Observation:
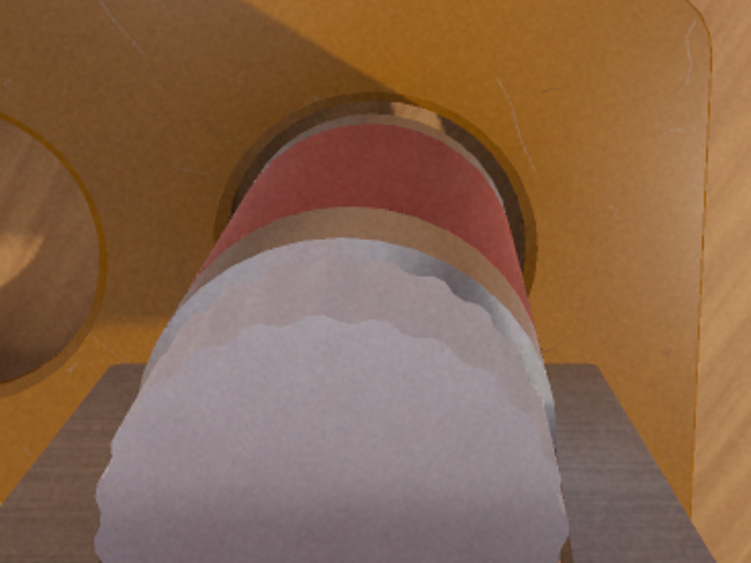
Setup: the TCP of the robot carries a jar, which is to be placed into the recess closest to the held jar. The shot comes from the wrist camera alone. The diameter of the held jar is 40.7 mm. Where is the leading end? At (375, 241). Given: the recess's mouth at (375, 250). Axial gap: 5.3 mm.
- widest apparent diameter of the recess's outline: 302 px
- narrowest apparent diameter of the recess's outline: 285 px
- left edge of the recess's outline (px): (225, 230)
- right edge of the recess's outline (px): (524, 270)
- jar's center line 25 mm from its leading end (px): (364, 313)
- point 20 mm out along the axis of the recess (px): (367, 305)
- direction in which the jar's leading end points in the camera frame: [0.00, -0.18, 0.98]
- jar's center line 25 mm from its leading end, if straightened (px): (364, 313)
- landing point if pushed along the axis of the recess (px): (376, 228)
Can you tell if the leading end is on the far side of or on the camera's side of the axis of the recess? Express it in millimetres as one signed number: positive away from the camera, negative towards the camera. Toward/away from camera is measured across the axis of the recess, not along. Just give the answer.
-4
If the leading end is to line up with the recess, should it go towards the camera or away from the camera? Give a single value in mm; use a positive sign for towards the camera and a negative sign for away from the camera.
-4
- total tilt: 0°
